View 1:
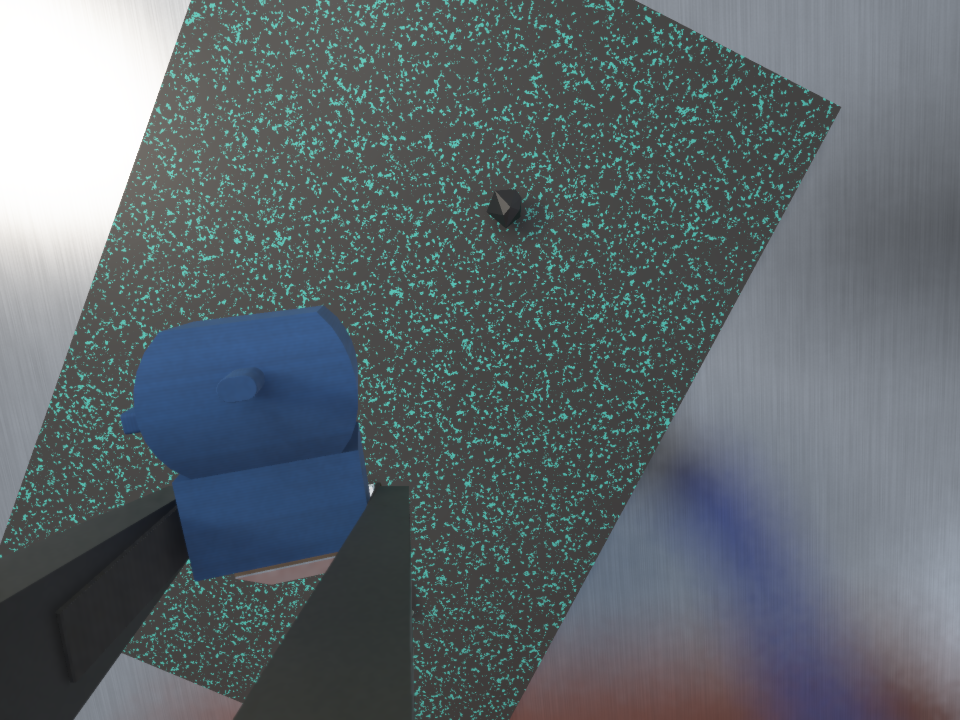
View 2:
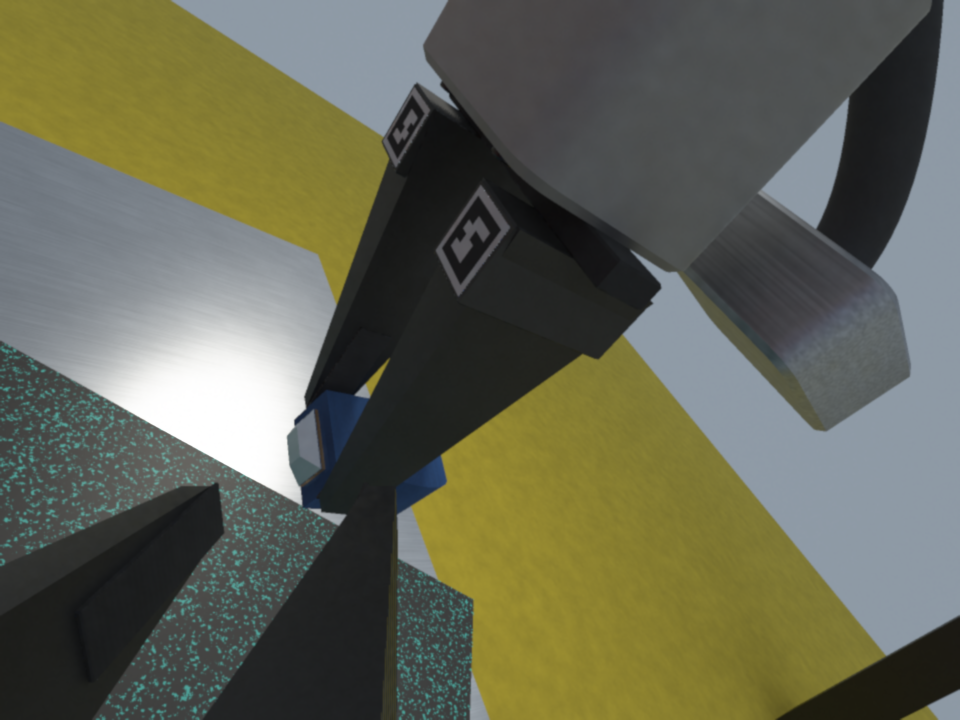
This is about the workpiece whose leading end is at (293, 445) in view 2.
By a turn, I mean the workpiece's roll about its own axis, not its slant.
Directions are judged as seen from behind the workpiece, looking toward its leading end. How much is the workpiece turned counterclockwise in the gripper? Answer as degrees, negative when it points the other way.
13
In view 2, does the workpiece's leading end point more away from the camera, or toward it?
toward
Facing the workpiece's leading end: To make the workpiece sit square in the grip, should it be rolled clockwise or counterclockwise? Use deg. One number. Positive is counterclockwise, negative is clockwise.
13
